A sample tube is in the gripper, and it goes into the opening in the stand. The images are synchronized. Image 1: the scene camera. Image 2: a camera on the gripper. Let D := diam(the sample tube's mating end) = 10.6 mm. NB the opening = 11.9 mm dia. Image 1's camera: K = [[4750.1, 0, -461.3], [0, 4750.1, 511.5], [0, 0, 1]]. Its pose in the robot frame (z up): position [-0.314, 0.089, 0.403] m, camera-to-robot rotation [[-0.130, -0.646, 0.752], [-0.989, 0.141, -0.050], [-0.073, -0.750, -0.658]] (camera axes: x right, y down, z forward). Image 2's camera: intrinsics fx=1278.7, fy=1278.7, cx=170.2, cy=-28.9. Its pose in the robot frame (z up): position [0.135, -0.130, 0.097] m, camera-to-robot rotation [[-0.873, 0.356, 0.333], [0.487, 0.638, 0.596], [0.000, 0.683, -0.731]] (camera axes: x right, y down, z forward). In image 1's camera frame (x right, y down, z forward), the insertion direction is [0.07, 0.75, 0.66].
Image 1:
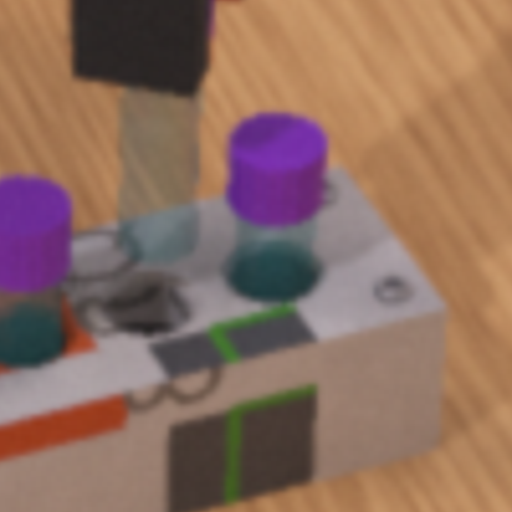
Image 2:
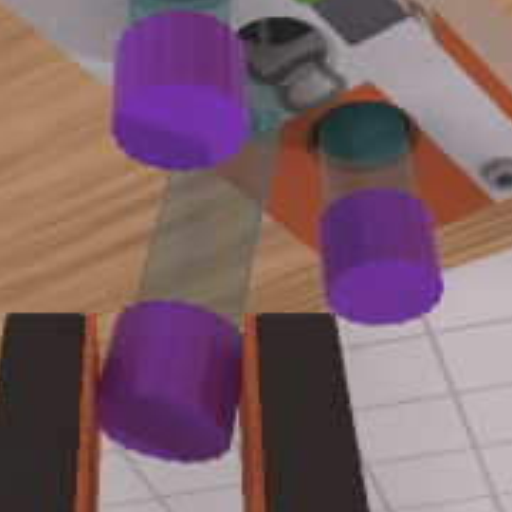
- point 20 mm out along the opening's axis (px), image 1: [150, 186]
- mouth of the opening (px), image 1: [148, 303]
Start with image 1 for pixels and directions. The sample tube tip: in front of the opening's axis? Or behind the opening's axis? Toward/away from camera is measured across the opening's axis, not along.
behind
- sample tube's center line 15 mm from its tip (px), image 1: [159, 147]
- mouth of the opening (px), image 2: [276, 59]
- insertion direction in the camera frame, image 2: [0.00, -0.68, 0.73]
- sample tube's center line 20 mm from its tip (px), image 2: [202, 249]
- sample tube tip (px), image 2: [237, 99]
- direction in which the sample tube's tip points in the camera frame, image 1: [0.03, 0.88, 0.48]
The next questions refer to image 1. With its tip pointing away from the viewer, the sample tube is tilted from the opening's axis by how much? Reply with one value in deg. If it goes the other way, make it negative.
-13
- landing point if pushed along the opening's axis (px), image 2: [235, 61]
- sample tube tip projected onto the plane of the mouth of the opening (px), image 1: [156, 282]
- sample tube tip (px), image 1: [156, 248]
